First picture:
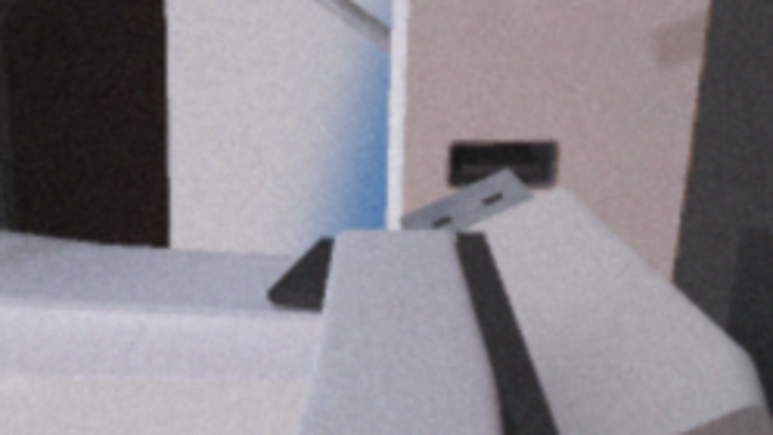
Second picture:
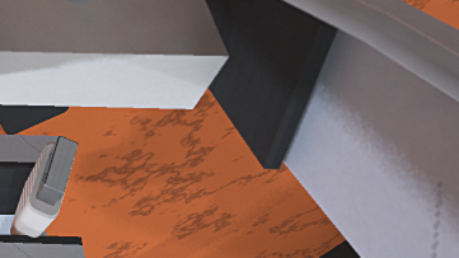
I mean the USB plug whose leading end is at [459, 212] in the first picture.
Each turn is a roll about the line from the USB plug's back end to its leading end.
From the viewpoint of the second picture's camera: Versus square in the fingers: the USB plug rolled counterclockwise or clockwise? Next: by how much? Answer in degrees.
clockwise, 22°
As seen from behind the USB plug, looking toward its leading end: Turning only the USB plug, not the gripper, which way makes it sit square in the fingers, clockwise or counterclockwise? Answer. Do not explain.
clockwise
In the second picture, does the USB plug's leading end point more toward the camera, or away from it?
toward
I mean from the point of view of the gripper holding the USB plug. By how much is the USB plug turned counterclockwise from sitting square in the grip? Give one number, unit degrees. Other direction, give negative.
22
